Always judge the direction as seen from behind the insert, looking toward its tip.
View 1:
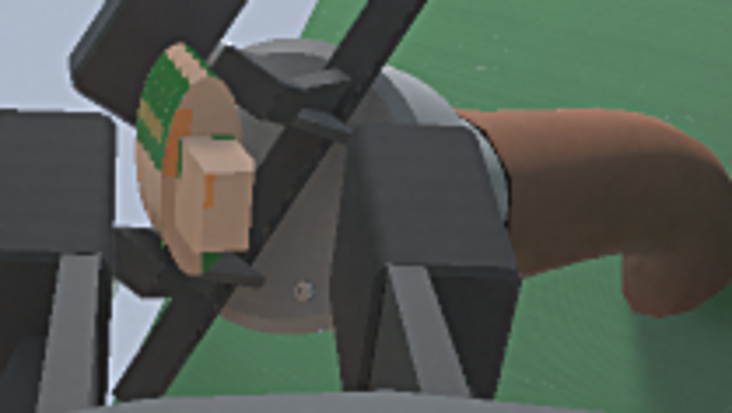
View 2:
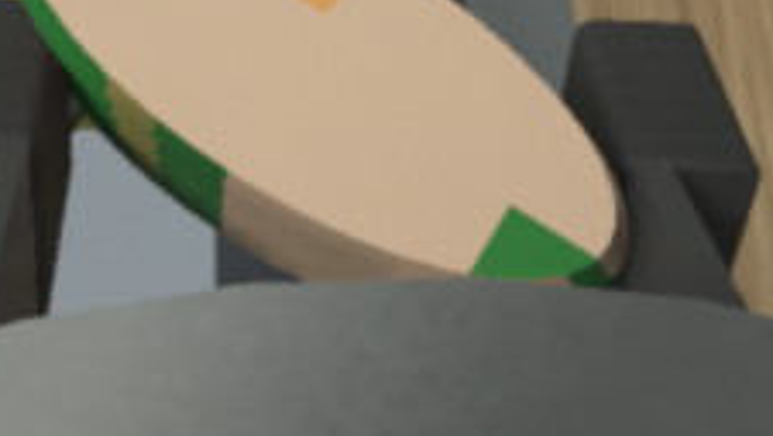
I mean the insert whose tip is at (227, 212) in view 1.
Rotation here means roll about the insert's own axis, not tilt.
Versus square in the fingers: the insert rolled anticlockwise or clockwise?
clockwise
